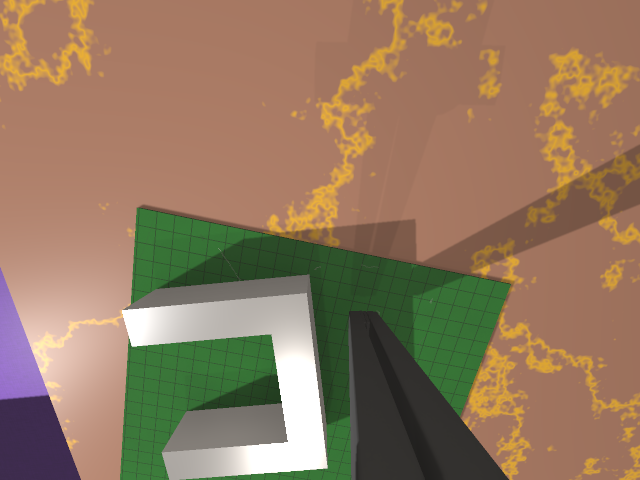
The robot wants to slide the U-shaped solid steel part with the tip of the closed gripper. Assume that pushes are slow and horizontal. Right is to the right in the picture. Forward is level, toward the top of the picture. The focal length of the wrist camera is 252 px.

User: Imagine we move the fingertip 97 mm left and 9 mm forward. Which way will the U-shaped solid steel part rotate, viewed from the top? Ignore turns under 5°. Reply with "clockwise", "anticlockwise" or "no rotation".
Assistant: anticlockwise

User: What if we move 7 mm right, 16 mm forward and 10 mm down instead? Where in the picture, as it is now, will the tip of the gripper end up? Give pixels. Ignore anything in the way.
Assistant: [370, 289]

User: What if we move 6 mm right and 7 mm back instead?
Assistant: [371, 329]

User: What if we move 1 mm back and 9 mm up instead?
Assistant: [364, 326]
